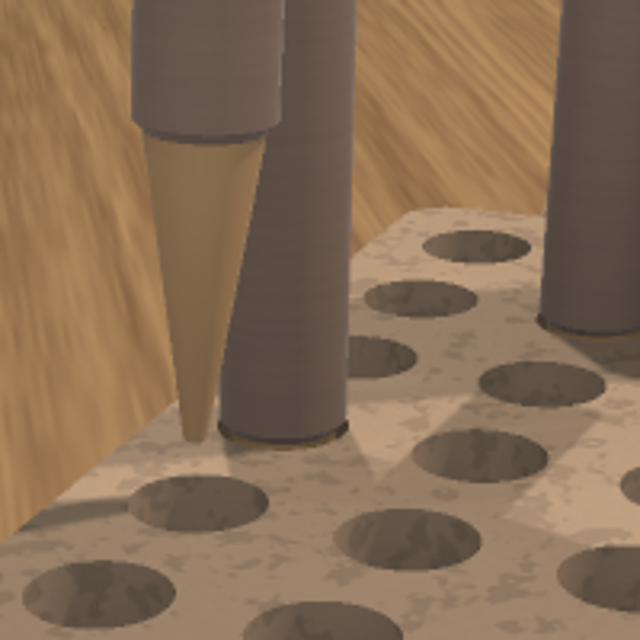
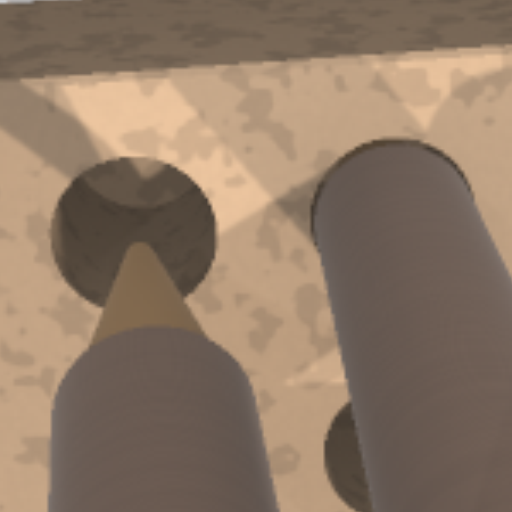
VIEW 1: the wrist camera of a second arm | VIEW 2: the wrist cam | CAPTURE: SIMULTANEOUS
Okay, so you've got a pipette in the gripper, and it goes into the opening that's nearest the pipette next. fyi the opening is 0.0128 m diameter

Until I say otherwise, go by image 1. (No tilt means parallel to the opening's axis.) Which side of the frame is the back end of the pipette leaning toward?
Right
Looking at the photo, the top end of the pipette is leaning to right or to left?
right
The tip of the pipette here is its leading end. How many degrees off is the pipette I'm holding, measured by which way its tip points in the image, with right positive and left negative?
-2°
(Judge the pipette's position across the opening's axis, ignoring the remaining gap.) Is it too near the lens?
No
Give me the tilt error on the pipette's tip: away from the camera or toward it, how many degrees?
Toward the camera, 2°
